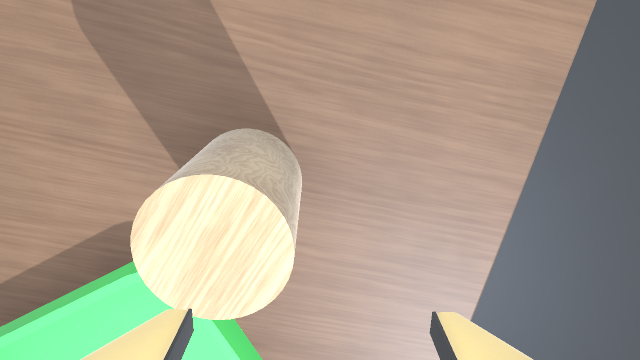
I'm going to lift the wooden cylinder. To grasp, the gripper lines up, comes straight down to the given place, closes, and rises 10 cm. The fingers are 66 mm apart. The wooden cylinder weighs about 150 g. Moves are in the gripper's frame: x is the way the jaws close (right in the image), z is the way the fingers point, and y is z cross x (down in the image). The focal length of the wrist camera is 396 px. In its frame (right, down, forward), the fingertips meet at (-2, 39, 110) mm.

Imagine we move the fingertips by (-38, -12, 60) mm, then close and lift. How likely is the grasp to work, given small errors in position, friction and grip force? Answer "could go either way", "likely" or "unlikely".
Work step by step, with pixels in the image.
Open fingertips: (140, 198) and (301, 200)
Their height above the table: 66 mm
Way in: clear.
The fingers overlap it by 18 mm from their tips.
Width at the pads: 57 mm
Once gripped, the pads press on it about 20° from head-on.
Weight: about 150 g
Center of mass: (234, 208), 14 mm horizontally from the middle of where it's gripped
The pads can hold that.
Answer: likely
